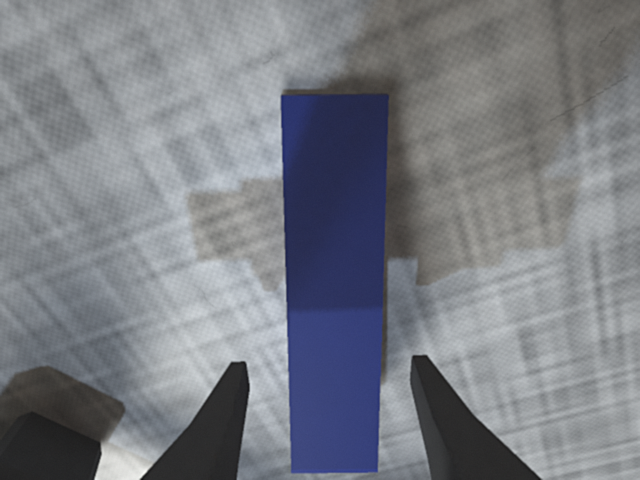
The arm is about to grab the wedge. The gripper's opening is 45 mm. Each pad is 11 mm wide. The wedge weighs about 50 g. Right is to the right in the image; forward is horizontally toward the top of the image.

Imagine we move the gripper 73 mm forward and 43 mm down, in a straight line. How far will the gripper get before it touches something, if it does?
About 63 mm

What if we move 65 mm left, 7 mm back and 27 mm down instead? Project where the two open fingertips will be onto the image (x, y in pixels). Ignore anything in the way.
(70, 332) and (202, 327)

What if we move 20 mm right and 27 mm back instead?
(321, 437) and (468, 432)
